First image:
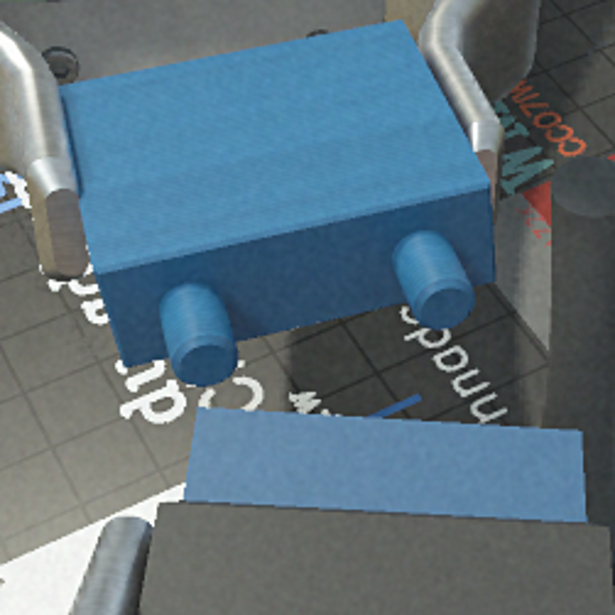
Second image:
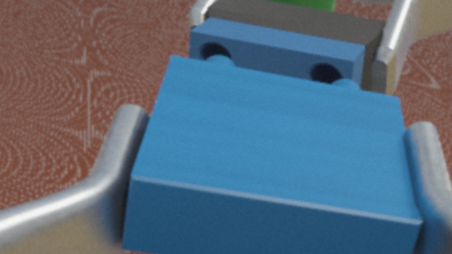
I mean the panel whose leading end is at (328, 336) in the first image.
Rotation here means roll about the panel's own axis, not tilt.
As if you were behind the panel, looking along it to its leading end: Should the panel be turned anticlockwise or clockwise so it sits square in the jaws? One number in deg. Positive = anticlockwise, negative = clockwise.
7.8

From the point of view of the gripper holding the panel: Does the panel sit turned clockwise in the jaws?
Yes

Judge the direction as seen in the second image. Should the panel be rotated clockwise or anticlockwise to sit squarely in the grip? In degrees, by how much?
Anticlockwise, 7.8 deg

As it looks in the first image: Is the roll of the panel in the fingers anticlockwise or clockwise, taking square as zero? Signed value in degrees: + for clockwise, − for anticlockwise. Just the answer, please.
-7.8
